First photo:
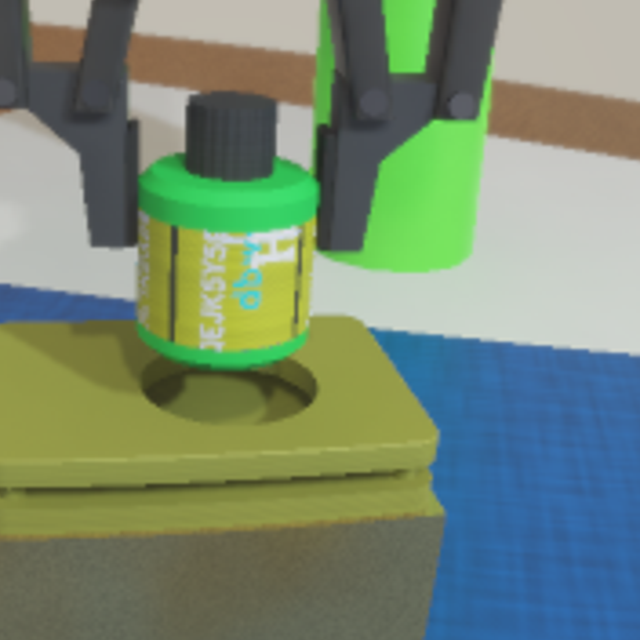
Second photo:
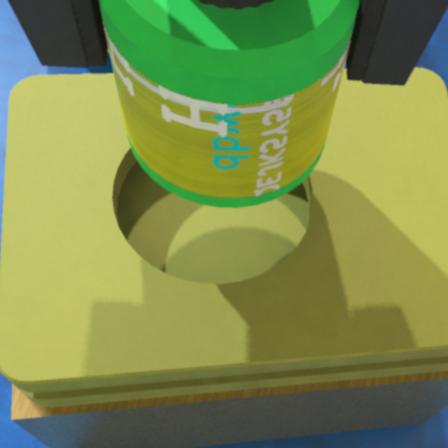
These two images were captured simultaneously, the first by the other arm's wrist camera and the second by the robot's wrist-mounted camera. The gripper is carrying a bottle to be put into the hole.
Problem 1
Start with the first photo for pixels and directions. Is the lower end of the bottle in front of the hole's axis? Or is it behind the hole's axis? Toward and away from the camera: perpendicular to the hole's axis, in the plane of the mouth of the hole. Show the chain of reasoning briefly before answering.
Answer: The first photo: lower end at [221, 338], hole at [228, 382]
The second photo: lower end at [227, 129], hole at [214, 192]
Let g be the gap along the axis, d the offset away from the first photo's camera, and s the offset to the right in the first photo
s ≈ -1.6 mm
In the first photo it looks 7.9 mm out along the axis: 0.89 g + 0.45 d = 7.9
In the second photo it looks 9.9 mm out along the axis: 0.52 g - 0.85 d + 0.1 s = 9.9
Solving: g = 11.3 mm, d = -4.9 mm
Answer: in front

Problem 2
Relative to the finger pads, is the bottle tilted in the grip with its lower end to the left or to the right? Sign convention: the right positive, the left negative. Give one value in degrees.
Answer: 0
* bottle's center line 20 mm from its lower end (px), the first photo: [226, 232]
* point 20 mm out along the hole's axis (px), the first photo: [233, 283]
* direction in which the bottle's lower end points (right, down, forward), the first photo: [-0.04, 0.95, 0.30]
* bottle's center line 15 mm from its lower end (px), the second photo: [229, 61]
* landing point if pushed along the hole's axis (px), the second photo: [227, 169]
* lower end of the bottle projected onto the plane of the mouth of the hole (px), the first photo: [219, 393]

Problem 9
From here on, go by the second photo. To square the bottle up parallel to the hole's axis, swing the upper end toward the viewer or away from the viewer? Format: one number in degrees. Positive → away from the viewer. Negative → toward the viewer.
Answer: 0
